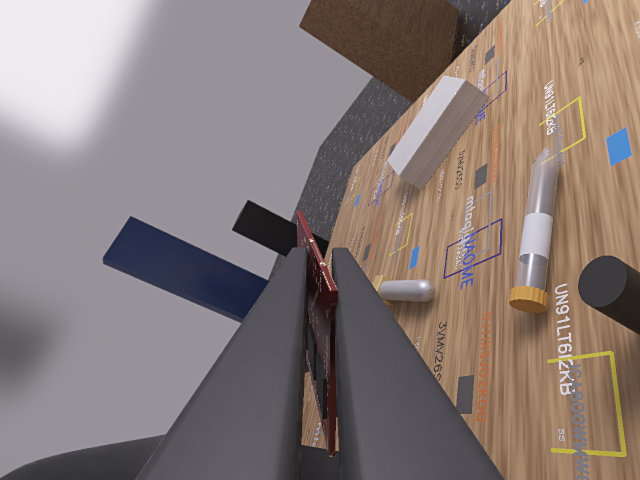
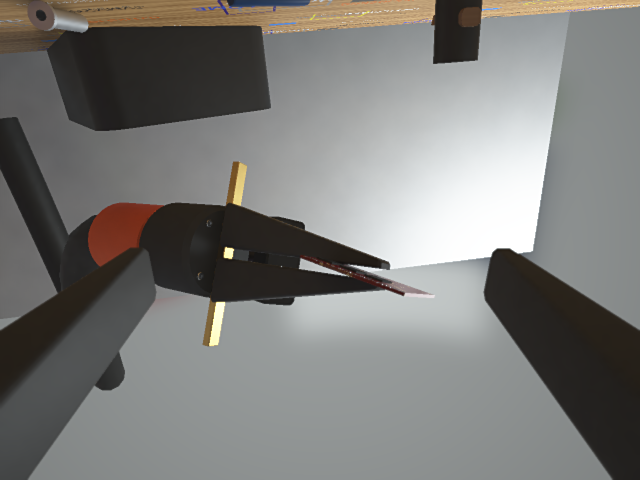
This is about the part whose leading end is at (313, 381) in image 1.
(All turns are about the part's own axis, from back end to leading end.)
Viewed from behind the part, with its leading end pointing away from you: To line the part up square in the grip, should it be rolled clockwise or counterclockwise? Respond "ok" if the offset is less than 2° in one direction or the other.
clockwise
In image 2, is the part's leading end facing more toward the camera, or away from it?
toward
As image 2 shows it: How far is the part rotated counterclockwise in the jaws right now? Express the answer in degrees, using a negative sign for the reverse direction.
-10.5
